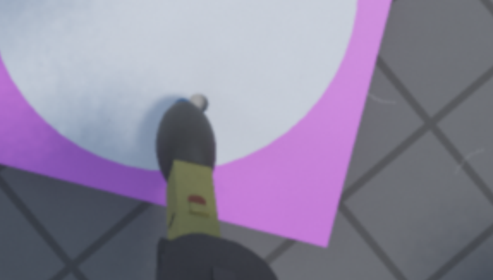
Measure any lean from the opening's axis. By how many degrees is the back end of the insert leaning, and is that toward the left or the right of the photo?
2°, toward the right.
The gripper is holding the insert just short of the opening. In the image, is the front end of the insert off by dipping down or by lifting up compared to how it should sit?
up
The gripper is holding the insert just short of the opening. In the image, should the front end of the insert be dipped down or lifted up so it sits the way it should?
down
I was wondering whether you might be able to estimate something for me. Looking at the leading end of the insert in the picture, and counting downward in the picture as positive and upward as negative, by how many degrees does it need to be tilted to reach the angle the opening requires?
+19°
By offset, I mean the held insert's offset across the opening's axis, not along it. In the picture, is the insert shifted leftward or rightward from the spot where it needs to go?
It's shifted leftward.
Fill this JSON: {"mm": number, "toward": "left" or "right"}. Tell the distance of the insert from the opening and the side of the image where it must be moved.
{"mm": 3, "toward": "right"}
